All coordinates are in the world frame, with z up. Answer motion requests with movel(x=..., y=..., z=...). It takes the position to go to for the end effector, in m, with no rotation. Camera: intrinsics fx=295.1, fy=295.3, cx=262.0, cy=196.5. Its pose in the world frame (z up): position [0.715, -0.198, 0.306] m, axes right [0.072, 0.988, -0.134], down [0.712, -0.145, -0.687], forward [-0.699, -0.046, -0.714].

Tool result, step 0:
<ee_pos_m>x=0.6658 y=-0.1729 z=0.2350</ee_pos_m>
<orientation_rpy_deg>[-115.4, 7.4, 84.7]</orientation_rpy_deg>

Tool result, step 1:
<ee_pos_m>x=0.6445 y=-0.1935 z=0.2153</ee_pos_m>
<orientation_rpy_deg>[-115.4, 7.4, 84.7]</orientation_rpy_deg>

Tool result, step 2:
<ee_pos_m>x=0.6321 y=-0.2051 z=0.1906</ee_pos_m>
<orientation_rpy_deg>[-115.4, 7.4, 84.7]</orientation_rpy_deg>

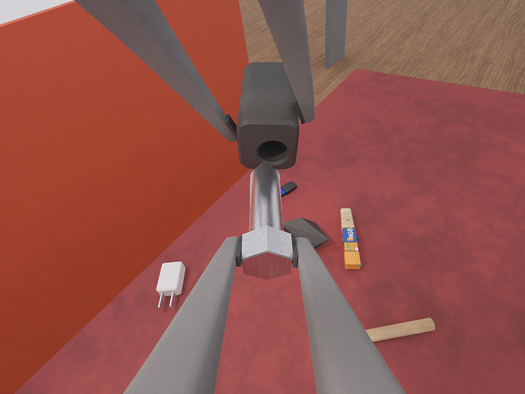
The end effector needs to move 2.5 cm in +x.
movel(x=0.6571, y=-0.2051, z=0.1906)
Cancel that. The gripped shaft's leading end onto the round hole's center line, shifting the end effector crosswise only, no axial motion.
movel(x=0.6335, y=-0.1999, z=0.1974)
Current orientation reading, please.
[-115.4, 7.4, 84.7]
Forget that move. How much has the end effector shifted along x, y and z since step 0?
x=-0.0337 y=-0.0322 z=-0.0444
